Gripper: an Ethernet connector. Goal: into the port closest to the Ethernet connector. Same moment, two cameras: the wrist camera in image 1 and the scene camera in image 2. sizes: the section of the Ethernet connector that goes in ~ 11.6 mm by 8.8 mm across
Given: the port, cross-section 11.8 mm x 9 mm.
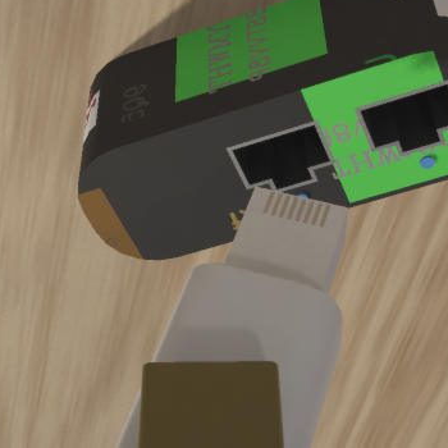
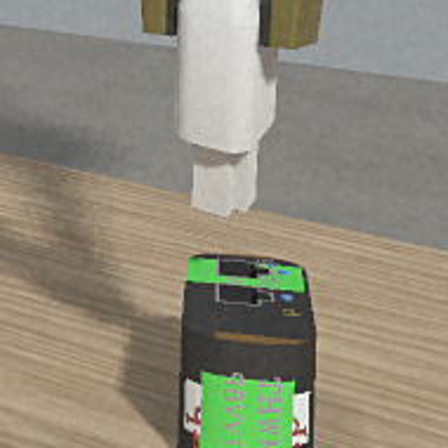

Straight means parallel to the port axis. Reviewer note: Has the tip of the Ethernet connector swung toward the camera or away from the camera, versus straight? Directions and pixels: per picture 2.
The tip has swung 20.7° away from the camera.
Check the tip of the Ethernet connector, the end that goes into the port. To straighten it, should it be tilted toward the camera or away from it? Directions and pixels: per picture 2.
Toward the camera
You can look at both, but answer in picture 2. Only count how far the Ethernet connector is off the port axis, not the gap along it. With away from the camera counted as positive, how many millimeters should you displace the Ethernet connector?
-2.9 mm
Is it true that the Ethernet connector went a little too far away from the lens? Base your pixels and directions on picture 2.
Yes
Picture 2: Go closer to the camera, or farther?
Closer.
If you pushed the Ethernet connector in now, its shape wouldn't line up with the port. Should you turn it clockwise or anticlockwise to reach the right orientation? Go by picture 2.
Turn it anticlockwise.
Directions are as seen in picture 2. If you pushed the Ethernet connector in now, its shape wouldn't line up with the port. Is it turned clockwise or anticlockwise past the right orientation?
It's turned clockwise past it.
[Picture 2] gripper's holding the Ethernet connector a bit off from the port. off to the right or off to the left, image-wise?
to the left
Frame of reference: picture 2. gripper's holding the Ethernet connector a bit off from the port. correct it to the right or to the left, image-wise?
to the right
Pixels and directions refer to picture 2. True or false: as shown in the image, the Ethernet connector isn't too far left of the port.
False
